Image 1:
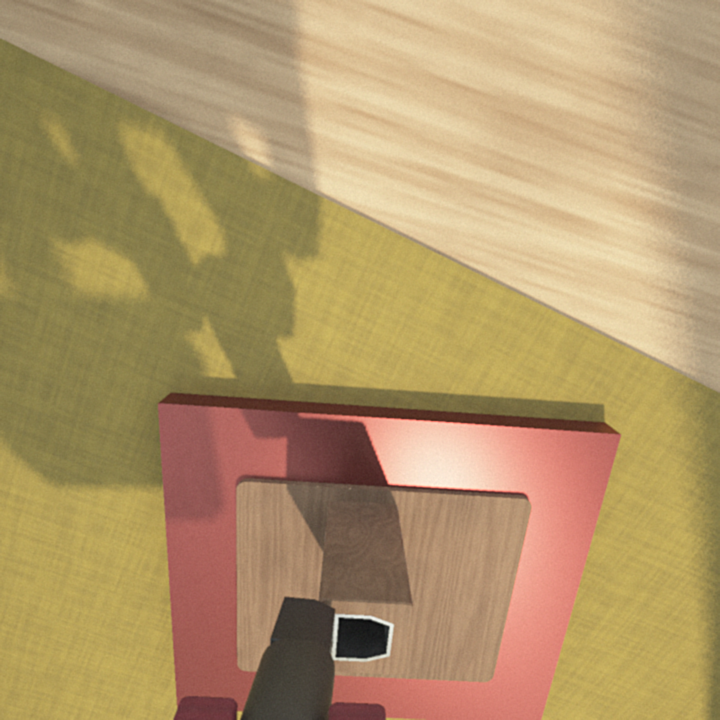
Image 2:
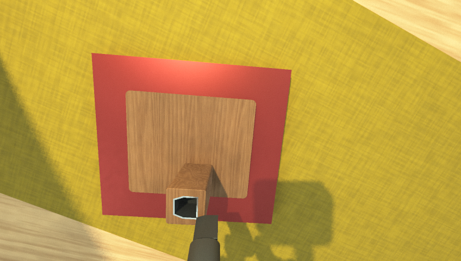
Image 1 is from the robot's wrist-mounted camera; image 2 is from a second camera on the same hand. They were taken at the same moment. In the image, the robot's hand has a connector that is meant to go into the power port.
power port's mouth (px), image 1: (362, 638)
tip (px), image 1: (308, 623)
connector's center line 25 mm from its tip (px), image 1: (287, 714)
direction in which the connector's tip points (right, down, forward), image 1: [0.04, -0.08, 1.00]
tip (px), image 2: (207, 222)
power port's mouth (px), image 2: (185, 207)
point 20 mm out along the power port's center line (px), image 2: (175, 232)
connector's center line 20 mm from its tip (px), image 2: (204, 257)
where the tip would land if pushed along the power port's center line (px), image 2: (207, 219)
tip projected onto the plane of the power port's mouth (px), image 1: (309, 613)
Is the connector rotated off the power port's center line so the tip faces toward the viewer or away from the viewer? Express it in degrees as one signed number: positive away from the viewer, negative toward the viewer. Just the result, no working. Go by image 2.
-11
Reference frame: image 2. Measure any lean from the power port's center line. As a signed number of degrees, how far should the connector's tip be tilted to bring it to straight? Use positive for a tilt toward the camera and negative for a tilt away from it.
-11°
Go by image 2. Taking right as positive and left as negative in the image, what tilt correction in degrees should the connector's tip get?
6°
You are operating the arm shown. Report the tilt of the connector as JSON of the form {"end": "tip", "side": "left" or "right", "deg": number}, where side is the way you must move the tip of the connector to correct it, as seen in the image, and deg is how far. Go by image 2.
{"end": "tip", "side": "right", "deg": 6}
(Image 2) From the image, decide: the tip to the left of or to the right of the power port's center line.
right
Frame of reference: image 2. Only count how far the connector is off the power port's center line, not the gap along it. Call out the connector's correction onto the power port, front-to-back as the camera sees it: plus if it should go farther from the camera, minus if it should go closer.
-4.2 mm
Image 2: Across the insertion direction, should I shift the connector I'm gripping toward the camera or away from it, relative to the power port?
I should shift it toward the camera.
